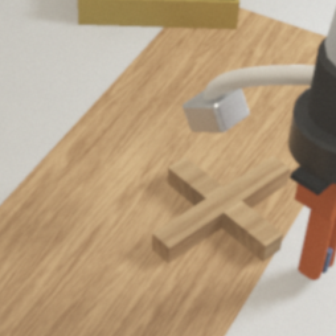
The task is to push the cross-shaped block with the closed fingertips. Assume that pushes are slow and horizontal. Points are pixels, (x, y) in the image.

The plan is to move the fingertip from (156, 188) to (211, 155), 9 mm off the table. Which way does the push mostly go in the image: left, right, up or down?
right

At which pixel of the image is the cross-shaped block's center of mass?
(223, 207)

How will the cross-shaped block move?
It slides, and turns clockwise by about 45° (seen from above).
